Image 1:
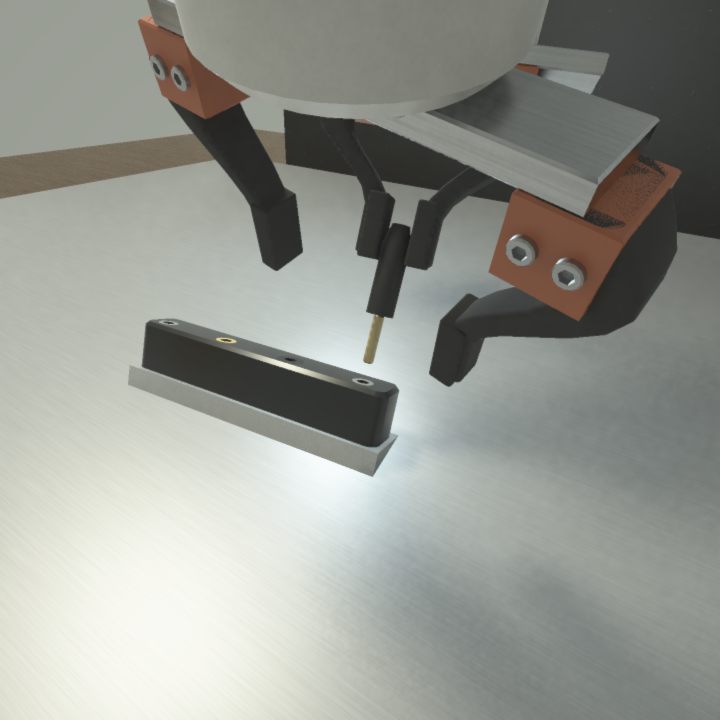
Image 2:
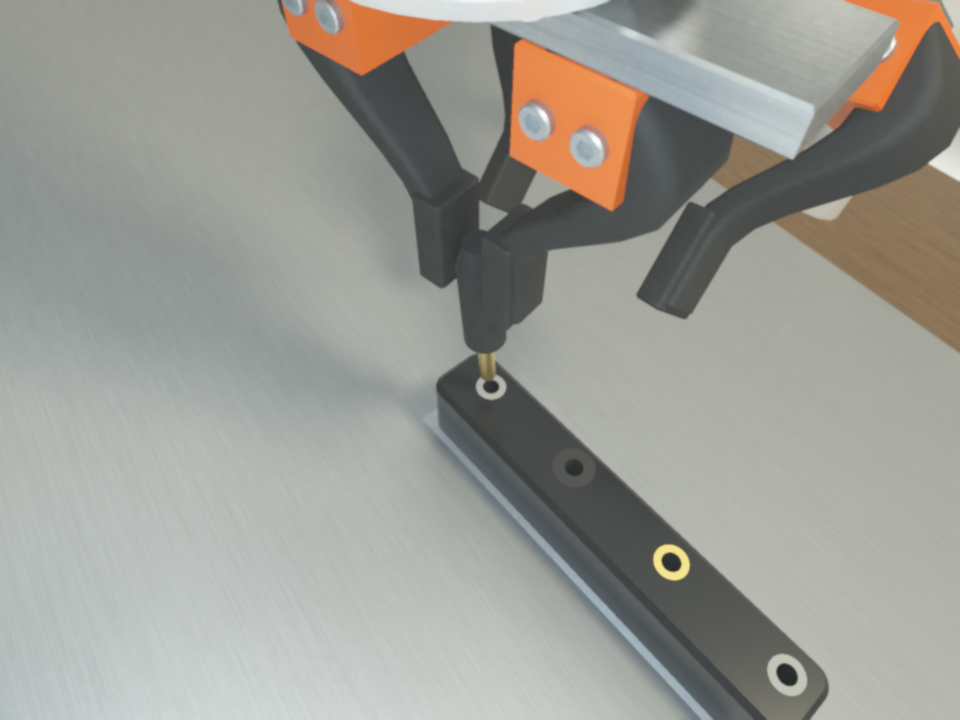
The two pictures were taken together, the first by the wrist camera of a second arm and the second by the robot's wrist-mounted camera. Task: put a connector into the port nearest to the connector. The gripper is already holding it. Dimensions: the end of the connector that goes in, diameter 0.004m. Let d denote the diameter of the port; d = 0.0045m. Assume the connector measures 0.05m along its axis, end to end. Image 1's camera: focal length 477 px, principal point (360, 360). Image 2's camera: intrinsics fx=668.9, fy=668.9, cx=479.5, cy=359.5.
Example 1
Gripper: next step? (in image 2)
Tilt the connector's back end 3.9 deg to the right and 2.8 deg away from the viewer, pivoting on its tip. Move the connector 1 mm to the right and 1 mm away from the viewer. Then push it straight in.
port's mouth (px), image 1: (362, 381)
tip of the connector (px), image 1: (367, 363)
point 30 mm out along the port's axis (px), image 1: (379, 301)
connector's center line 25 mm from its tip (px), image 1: (384, 296)
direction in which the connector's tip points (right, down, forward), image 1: [-0.23, 0.96, 0.15]
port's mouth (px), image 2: (491, 386)
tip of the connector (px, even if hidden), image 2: (488, 375)
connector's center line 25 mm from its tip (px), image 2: (483, 318)
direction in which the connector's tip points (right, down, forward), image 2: [0.05, 0.54, 0.84]
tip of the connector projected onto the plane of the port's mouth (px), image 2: (487, 390)
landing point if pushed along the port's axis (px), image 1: (364, 381)
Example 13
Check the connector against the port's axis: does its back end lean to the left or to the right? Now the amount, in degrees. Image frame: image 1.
right, 2.3 deg
